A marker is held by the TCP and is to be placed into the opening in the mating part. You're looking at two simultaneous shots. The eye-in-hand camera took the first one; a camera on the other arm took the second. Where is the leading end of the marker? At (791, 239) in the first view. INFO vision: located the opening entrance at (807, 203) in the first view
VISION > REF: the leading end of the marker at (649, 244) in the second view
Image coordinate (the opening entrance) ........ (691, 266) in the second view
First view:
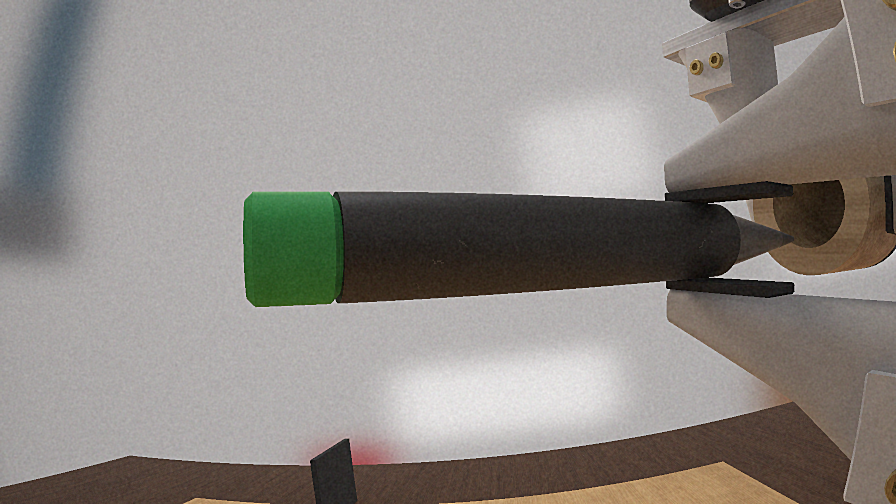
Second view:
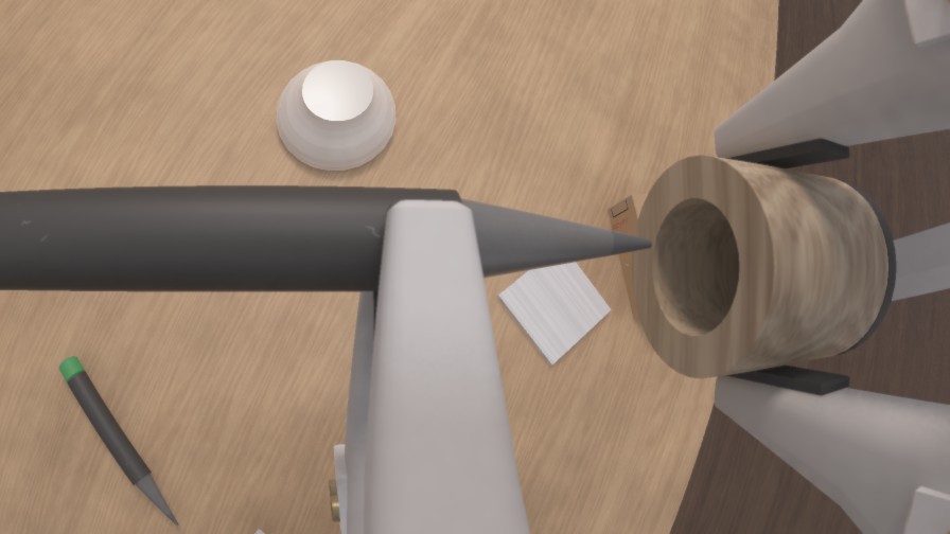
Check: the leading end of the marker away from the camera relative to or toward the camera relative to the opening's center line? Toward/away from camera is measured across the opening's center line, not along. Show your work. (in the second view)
The second view: leading end at (649, 244), opening at (691, 266)
The first view: leading end at (791, 239), opening at (807, 203)
Let g be the gap along the axis, d the offset away from the second view's camera, and s the offset downward in the second view
s ≈ -3.4 mm
In the second view it looks 6.9 mm out along the axis: 0.76 g + 0.64 d + 0.02 s = 6.9
In the first view it looks 8.6 mm across the axis (down is positive): 0.99 d - 0.11 s = 8.6
Solving: g = 2.2 mm, d = 8.3 mm
Answer: Away
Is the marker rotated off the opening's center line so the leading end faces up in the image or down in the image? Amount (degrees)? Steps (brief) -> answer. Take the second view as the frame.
Leading end at (649, 244)
50 mm back along its center line: (321, 238)
If it were straight, that would be at (321, 238)
The difference has a component of 0.1 px down in the image
At about 7.64 px/mm, that's 0.1 / 7.64 = 0.0 mm
Its rear end leans asin(0.0 / 50) = 0° that way
Answer: 0°
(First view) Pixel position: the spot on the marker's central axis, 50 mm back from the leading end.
(648, 241)
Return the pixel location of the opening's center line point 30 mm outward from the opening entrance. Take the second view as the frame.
(503, 266)
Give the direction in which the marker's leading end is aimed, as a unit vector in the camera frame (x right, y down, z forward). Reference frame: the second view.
[0.96, 0.00, 0.28]
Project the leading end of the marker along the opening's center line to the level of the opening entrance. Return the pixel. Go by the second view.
(659, 244)
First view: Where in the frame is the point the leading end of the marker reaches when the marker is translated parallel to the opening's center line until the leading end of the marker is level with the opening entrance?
(795, 238)
